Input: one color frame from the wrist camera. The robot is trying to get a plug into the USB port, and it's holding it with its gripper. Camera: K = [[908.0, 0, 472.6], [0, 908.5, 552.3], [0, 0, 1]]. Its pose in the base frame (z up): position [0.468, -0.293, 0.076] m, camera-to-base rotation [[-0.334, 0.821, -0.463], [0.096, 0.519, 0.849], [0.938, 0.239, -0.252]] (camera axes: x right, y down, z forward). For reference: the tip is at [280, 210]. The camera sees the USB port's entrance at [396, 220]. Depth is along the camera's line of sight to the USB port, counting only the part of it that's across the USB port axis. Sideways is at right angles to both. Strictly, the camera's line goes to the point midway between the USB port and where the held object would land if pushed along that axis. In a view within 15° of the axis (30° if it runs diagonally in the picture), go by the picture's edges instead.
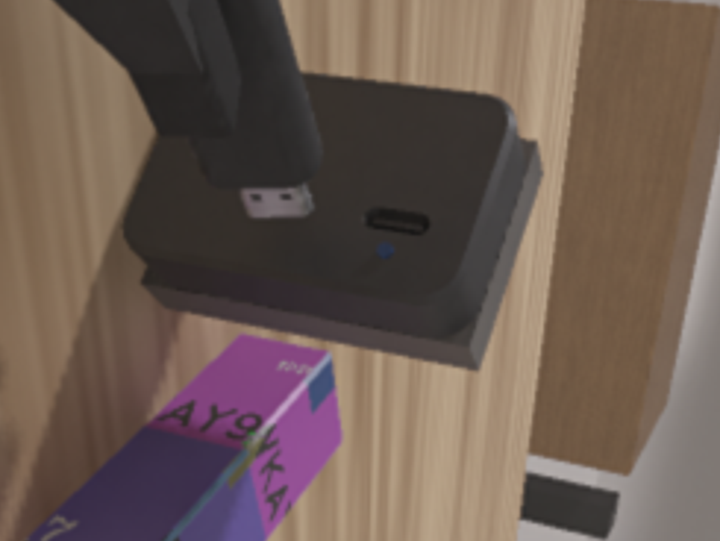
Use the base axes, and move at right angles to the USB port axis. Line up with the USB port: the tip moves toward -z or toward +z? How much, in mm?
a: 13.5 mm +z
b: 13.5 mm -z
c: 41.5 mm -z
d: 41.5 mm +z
a
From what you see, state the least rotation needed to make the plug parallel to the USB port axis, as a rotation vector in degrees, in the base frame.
[3, 1, 10]
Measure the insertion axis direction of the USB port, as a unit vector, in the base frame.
[-0.29, 0.96, 0.00]
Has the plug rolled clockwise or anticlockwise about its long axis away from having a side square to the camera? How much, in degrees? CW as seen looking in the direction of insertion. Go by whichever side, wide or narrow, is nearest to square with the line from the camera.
clockwise, 23 degrees
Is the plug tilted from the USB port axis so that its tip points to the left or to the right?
left
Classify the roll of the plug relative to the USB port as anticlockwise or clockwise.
anticlockwise
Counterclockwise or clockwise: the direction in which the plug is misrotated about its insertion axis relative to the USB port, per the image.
counterclockwise
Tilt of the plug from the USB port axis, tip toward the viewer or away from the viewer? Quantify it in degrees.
toward, 6 degrees
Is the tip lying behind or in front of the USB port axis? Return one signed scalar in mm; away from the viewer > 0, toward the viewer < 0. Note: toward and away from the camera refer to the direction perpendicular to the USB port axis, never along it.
+6.9
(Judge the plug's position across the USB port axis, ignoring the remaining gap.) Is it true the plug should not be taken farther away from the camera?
Yes
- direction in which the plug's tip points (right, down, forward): [0.09, 0.42, 0.91]
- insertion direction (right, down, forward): [0.19, 0.26, 0.95]
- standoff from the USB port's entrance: 3.5 mm
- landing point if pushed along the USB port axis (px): [291, 227]
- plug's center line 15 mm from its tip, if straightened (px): [225, 123]
